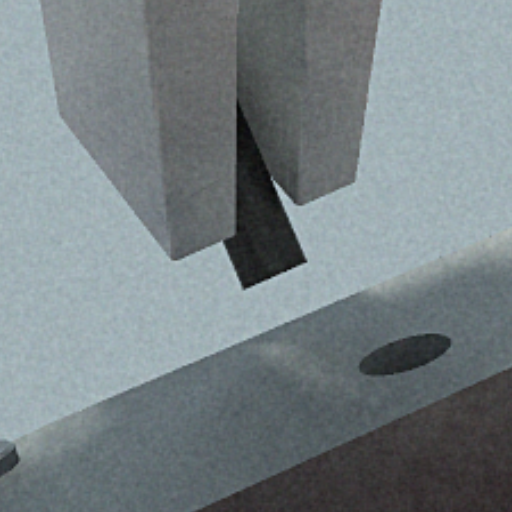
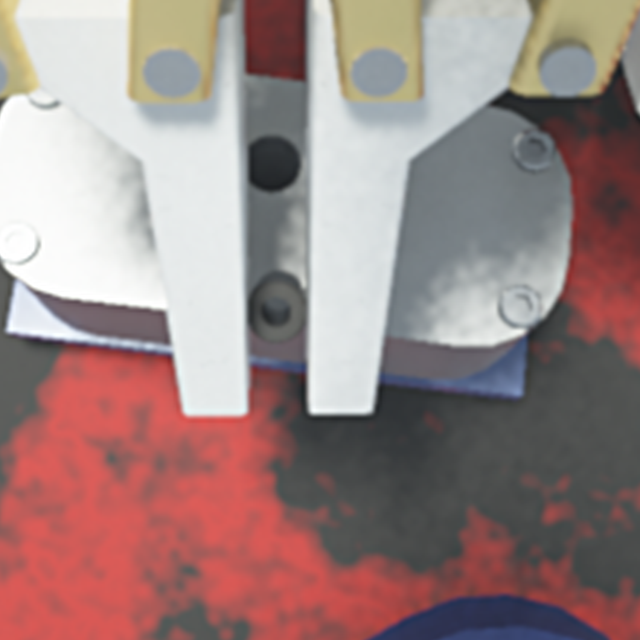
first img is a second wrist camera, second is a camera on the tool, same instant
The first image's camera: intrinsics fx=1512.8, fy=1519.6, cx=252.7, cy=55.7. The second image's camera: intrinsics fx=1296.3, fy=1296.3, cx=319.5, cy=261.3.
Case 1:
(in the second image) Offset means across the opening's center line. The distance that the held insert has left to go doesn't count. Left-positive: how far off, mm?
-1.1 mm
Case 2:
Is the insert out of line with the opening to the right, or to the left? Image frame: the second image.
right
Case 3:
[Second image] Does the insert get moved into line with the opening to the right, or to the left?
left
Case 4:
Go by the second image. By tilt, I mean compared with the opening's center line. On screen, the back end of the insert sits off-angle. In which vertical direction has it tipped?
Down
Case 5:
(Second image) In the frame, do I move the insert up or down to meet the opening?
up
